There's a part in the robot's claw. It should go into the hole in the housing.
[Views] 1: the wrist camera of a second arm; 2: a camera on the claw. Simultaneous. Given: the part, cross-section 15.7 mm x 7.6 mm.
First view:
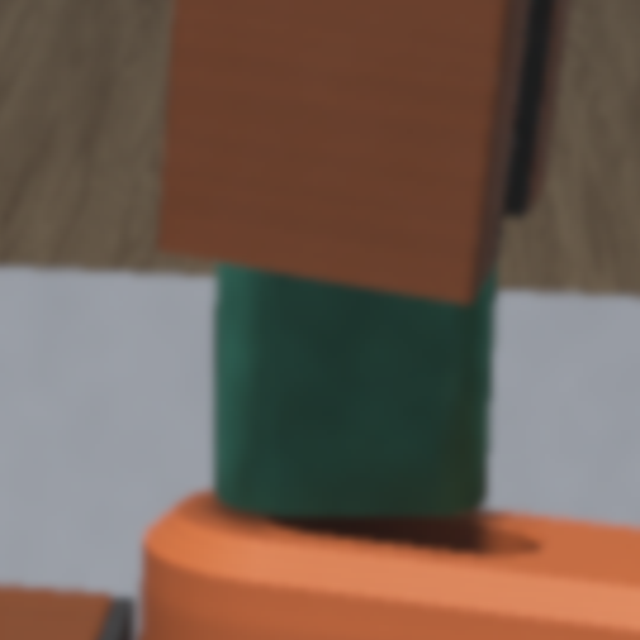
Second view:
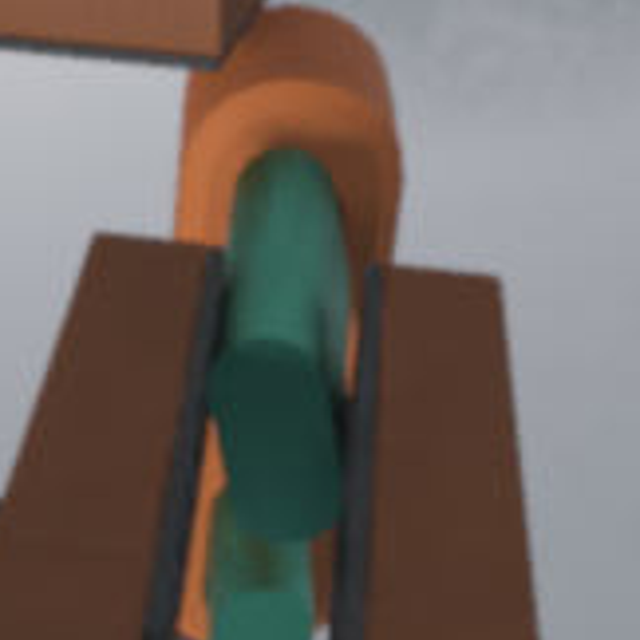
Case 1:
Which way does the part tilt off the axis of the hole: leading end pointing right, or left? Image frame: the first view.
Right
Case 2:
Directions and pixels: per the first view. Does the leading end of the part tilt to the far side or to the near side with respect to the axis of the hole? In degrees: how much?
Far side, 4°
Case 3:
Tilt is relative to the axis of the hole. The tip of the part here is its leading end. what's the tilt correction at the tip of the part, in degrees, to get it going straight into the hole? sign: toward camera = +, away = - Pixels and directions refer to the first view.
+4°
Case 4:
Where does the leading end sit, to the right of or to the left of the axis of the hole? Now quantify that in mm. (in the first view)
Left, 3.1 mm
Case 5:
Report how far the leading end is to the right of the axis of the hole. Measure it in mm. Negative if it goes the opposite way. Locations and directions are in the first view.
-3.1
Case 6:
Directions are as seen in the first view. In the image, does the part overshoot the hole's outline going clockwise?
No.
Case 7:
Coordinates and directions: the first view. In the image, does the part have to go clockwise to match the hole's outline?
Yes.
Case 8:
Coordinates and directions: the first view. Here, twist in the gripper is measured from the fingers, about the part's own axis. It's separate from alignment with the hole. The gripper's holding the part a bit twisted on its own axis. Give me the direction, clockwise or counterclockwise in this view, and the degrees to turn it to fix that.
Clockwise, 15°
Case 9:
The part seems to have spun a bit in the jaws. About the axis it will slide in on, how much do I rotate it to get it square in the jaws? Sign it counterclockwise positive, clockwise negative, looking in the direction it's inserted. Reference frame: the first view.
-15°
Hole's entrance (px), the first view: x=403, y=527
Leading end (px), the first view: x=351, y=494
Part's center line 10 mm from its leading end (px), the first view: x=355, y=322
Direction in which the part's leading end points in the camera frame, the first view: [-0.04, 0.92, 0.40]
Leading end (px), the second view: x=292, y=242
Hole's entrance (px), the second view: x=287, y=268
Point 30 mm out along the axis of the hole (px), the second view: x=304, y=497
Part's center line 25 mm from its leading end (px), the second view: x=278, y=415
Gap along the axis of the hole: 1.5 mm
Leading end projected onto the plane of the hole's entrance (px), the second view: x=291, y=232
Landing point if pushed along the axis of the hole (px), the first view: x=349, y=520
